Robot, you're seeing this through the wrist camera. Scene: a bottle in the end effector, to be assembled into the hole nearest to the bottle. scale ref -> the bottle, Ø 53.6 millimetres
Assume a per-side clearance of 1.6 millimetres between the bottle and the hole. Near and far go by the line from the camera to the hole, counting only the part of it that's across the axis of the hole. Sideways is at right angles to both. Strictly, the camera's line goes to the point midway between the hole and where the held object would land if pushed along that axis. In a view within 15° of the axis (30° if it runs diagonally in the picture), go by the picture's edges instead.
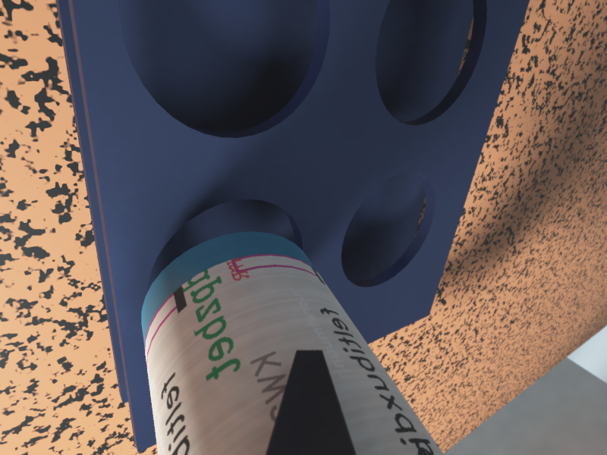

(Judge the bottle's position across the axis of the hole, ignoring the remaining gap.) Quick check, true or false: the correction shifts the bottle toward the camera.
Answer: False
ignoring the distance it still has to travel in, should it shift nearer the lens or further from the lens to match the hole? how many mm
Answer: further from the lens, 2.8 mm
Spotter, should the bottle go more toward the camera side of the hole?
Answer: No
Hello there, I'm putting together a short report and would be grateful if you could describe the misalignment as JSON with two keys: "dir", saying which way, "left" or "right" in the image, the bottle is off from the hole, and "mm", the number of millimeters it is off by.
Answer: {"dir": "left", "mm": 4.9}
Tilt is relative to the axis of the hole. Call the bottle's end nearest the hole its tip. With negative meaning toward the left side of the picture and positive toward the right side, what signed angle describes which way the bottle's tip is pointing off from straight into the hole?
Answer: +11°
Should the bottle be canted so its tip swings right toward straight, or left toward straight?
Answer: Left
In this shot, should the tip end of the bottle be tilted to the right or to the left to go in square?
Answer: It should be tilted to the left.
